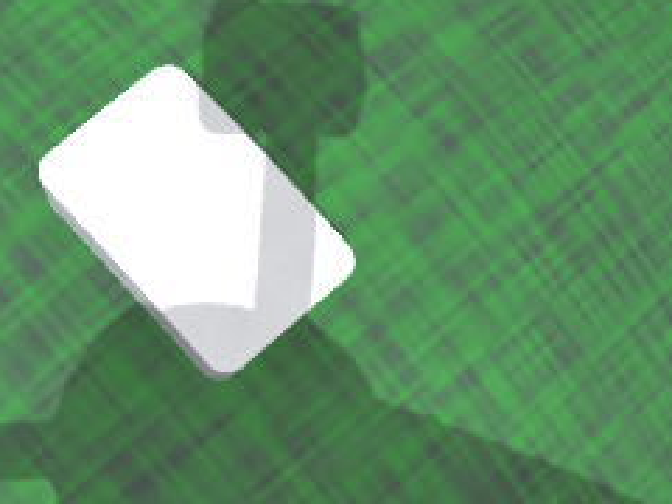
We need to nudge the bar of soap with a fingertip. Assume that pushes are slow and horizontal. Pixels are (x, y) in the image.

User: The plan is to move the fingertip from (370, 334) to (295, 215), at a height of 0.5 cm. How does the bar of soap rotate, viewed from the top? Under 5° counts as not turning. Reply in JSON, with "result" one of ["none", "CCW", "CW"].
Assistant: {"result": "CCW"}
